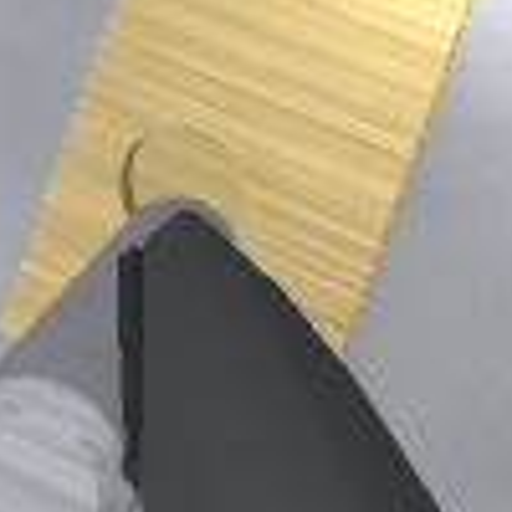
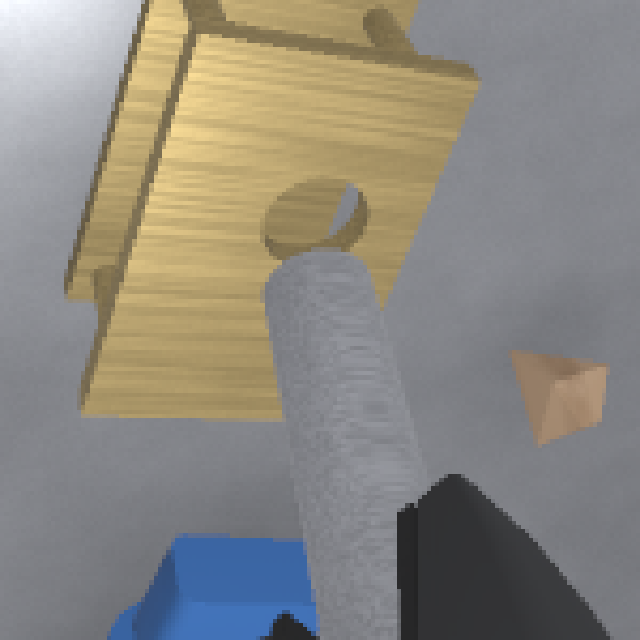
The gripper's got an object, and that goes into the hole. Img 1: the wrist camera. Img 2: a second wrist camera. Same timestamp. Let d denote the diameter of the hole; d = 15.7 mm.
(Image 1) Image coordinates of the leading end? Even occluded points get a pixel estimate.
[180, 257]
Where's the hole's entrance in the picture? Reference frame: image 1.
[180, 189]
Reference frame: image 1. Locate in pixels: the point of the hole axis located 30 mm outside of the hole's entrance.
[109, 254]
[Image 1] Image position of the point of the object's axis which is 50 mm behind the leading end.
[85, 400]
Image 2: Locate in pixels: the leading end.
[315, 279]
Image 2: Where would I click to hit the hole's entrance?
[315, 223]
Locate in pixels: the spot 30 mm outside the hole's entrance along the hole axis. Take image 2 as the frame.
[377, 372]
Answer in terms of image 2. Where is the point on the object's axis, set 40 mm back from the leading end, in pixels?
[377, 554]
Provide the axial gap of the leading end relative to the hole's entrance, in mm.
15.7 mm
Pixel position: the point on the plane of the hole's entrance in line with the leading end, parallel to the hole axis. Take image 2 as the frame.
[286, 207]
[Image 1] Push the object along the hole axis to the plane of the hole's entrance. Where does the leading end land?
[211, 222]
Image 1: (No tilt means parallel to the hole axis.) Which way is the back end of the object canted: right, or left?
It's canted right.
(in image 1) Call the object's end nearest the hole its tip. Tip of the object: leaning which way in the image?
Left
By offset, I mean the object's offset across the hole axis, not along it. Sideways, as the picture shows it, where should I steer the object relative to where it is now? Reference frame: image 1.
Further left
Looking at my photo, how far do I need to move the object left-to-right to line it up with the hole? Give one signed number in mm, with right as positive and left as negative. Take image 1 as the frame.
-4.0 mm
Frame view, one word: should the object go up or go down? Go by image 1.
up
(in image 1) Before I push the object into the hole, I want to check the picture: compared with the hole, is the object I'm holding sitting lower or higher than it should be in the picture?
lower
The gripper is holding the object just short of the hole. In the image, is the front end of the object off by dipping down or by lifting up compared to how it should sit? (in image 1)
down
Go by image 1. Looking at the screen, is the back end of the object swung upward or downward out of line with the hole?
upward
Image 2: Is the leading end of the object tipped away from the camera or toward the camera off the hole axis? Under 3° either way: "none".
none
